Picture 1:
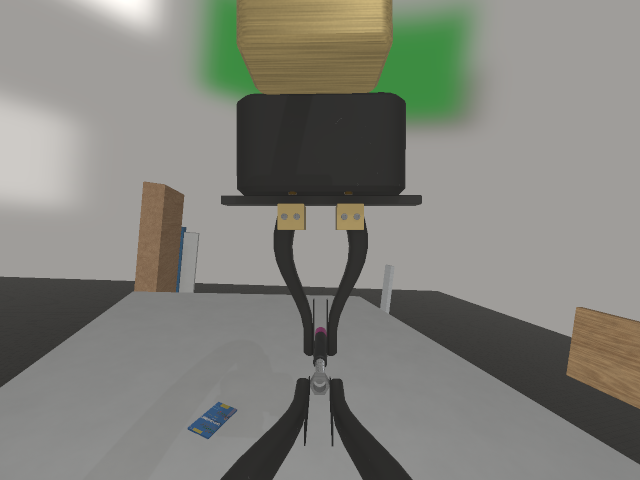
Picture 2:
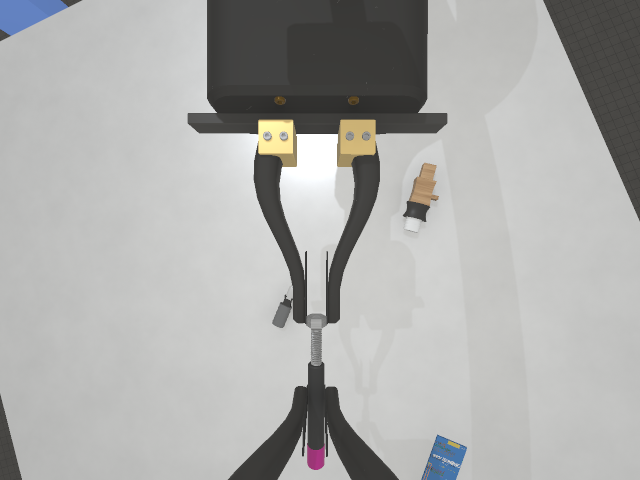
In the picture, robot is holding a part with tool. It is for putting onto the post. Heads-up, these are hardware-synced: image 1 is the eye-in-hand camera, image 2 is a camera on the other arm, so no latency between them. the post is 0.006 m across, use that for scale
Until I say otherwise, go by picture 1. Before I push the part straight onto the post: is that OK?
Yes. It's lined up and straight, so slide it straight on.
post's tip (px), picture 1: (319, 379)
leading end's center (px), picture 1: (319, 380)
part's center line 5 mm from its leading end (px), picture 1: (319, 385)
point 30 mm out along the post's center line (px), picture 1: (319, 415)
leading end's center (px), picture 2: (316, 325)
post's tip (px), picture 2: (316, 328)
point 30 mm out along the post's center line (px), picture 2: (316, 272)
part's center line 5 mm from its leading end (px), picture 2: (316, 316)
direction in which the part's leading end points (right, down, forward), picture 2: [0.00, 1.00, 0.00]
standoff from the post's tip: 2 mm
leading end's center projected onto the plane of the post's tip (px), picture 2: (316, 328)
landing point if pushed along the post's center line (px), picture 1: (319, 379)
